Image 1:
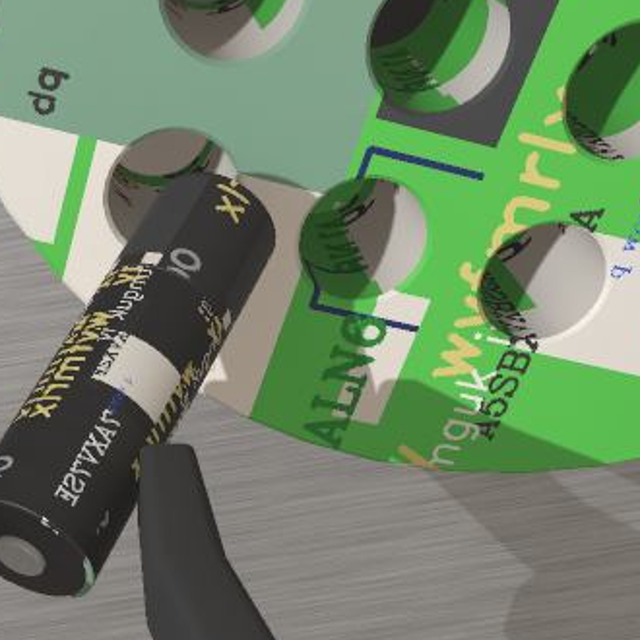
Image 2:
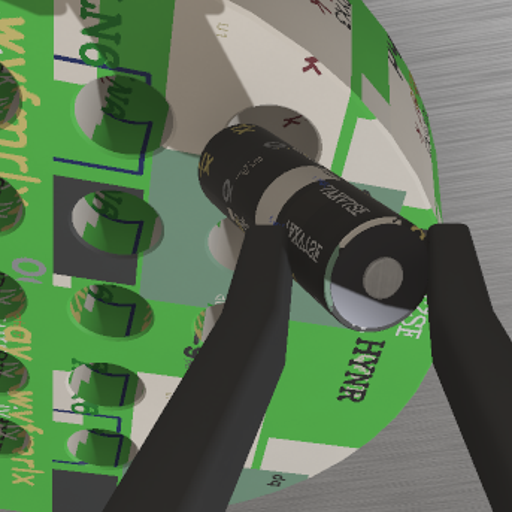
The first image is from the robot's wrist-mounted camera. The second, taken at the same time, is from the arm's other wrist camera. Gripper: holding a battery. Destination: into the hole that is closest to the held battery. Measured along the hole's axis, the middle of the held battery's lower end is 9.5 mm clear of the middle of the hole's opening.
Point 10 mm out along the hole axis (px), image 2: [268, 172]
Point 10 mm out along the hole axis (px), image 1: [178, 219]
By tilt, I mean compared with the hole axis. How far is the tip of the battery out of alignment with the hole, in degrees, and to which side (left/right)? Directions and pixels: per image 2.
22 degrees, left
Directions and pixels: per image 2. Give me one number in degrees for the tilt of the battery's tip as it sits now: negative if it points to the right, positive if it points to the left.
+22°
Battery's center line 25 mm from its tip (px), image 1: [155, 326]
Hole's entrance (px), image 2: [271, 145]
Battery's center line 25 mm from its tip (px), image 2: [282, 199]
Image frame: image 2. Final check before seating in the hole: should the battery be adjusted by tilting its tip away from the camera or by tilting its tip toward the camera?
It should be adjusted by tilting its tip 26° toward the camera.
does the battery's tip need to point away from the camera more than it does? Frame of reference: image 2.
no
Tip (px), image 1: [215, 223]
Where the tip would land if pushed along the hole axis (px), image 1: [209, 203]
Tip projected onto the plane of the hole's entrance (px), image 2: [245, 142]
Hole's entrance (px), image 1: [173, 198]
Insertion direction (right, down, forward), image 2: [-0.03, -0.71, 0.70]
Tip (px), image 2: [241, 168]
